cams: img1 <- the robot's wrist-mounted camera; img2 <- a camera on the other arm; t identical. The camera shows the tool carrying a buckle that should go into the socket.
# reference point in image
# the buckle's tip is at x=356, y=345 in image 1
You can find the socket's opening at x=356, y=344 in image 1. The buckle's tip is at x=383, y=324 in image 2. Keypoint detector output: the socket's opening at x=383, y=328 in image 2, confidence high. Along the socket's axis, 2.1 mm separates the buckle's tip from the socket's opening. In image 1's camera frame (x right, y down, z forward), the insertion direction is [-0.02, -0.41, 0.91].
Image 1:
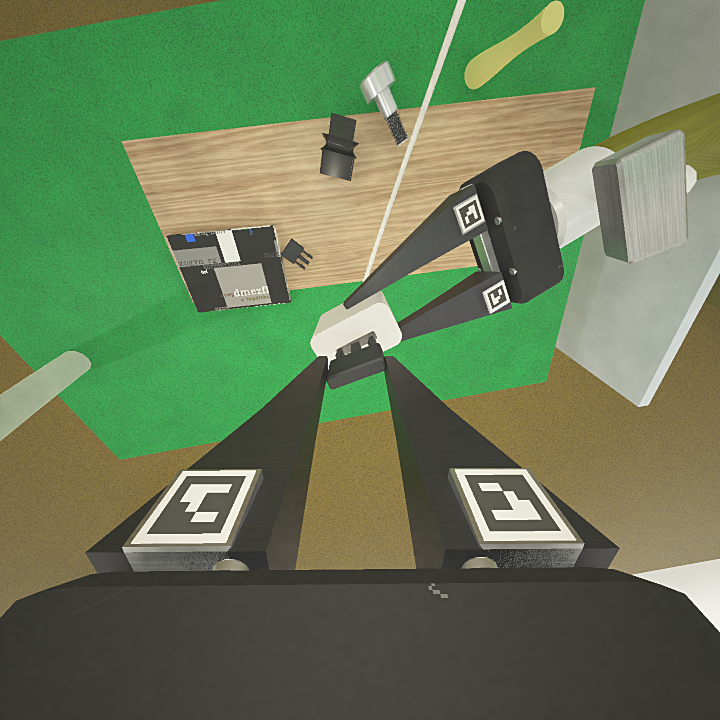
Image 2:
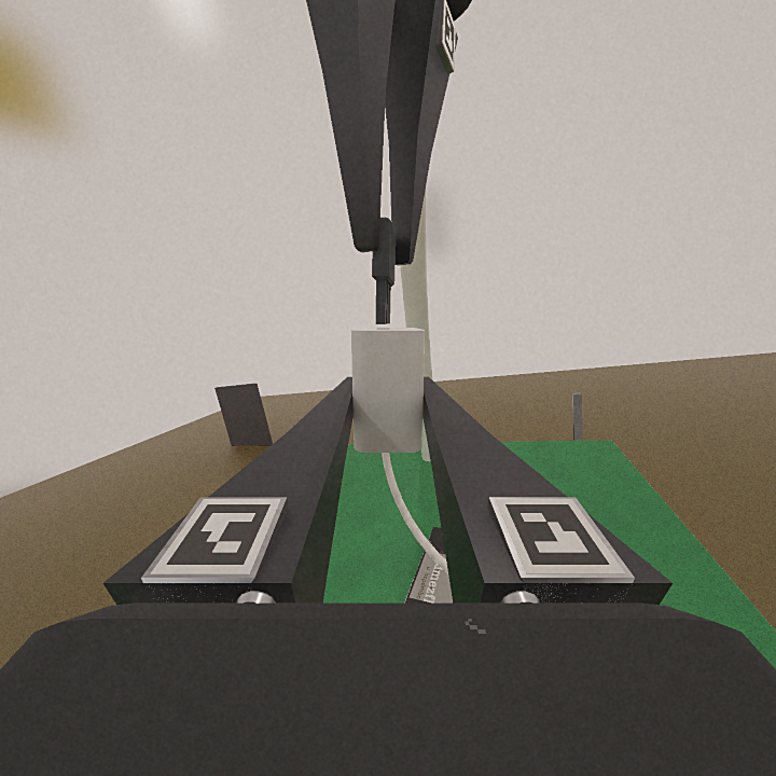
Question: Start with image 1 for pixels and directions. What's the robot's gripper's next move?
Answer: Roll the buckle 6 deg counterclockwise, as seen from its back end. Then push it straight in.

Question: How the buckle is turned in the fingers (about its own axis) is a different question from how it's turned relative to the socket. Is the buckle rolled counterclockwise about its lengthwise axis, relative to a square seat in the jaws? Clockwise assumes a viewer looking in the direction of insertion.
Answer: yes
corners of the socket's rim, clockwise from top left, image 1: x=334, y=350, x=373, y=330, x=378, y=338, x=339, y=357
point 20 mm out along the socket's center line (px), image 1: x=356, y=357
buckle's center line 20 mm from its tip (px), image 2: x=384, y=277
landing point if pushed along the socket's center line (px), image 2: x=383, y=328
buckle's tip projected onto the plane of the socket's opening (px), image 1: x=356, y=344

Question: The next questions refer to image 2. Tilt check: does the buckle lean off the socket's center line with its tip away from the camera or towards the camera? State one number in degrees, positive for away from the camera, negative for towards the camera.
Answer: 1

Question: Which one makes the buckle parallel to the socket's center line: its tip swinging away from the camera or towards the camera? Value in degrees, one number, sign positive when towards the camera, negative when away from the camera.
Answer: 1
